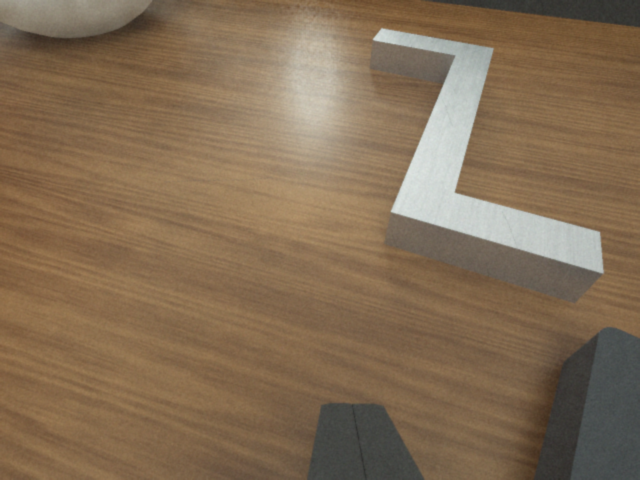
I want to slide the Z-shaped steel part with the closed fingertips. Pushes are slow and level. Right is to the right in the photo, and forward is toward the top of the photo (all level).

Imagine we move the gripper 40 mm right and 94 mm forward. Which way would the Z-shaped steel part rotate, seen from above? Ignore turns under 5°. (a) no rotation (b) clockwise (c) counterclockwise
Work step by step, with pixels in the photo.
The push goes from [351, 411] to [434, 175].
In the photo, it goes mostly up.
The center of mass is at [450, 125]. Projected to the push's height, it's at [447, 132].
The push's line passes through the center of mass.
Pushing up, through the center of mass, slides it with almost no turn.
Answer: a

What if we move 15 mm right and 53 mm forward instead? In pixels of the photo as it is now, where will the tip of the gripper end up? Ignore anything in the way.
[386, 252]
